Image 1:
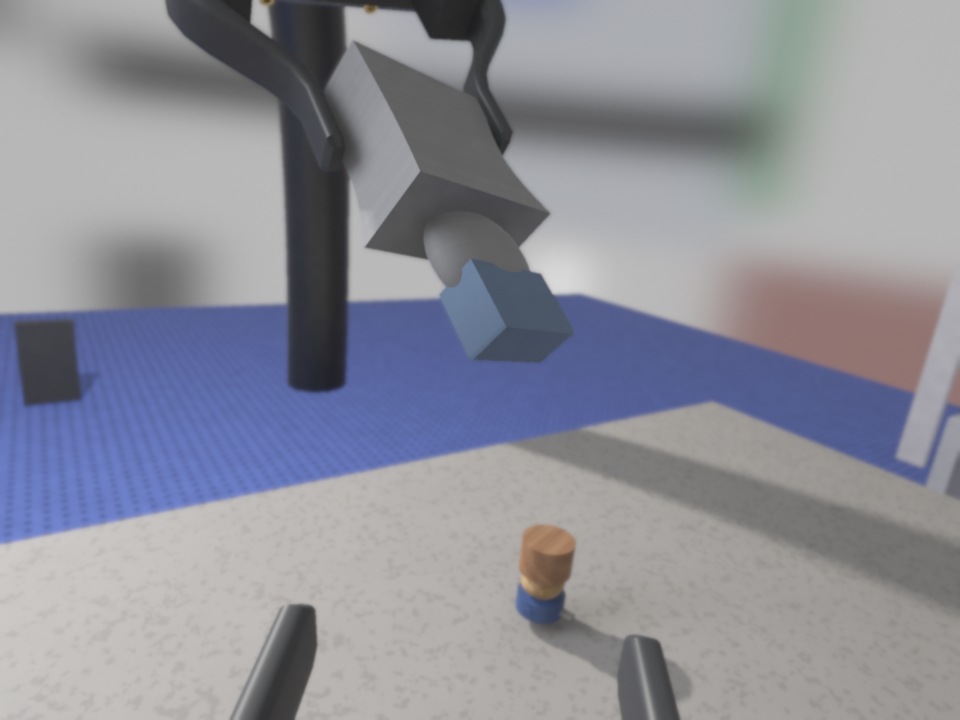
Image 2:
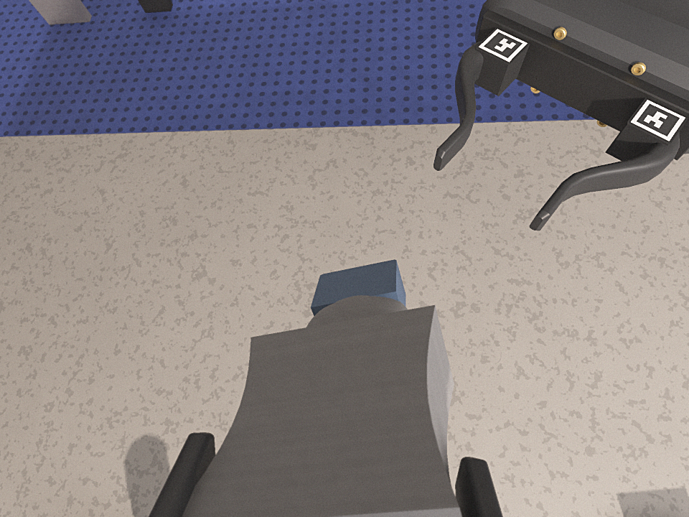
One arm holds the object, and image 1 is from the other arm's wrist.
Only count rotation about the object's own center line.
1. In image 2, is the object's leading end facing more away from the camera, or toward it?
Away
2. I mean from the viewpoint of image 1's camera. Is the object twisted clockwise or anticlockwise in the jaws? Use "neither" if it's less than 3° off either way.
Clockwise
